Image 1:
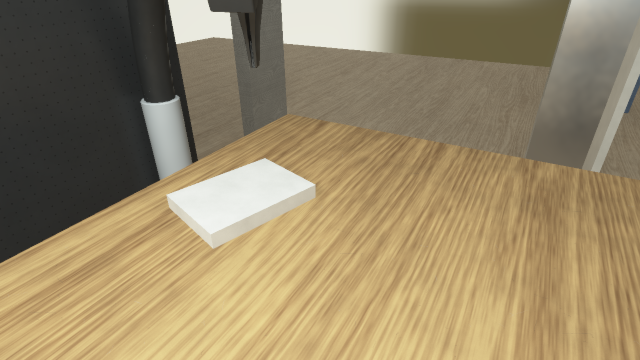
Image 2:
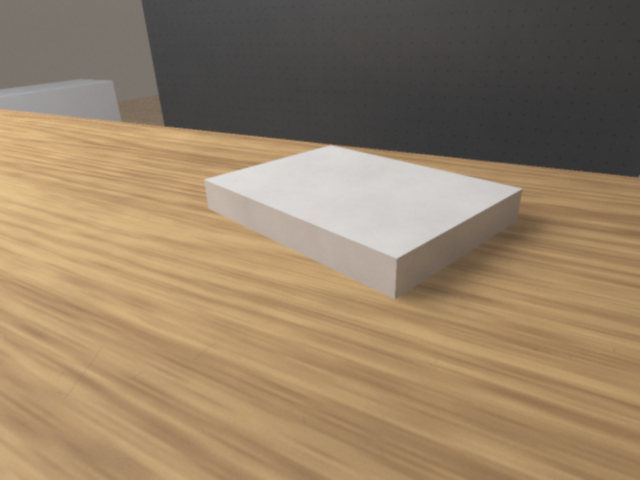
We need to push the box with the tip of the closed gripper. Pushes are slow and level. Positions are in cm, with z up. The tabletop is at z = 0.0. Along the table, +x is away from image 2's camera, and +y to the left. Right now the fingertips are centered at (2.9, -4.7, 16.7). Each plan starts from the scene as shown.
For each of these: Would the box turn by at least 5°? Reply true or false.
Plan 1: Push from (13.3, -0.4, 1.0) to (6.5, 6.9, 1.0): true
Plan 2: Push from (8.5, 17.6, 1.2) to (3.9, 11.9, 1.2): true
